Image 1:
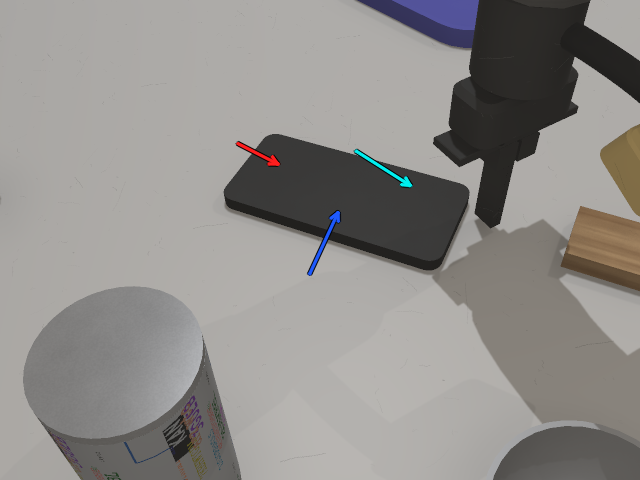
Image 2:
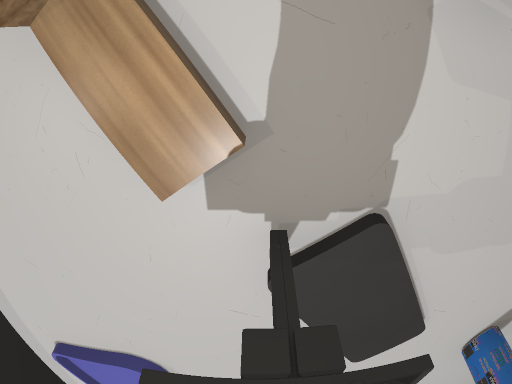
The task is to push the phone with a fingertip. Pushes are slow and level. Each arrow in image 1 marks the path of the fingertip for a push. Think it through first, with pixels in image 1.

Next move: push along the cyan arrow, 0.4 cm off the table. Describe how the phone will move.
Center of mass: (345, 196)
Path: (356, 151) to (410, 185)
Looking along the push, its line passes 4.0 cm left of the center of mass.
Pushing on the left turns it clockwise.
Answer: It slides, and turns clockwise by about 10° (seen from above).
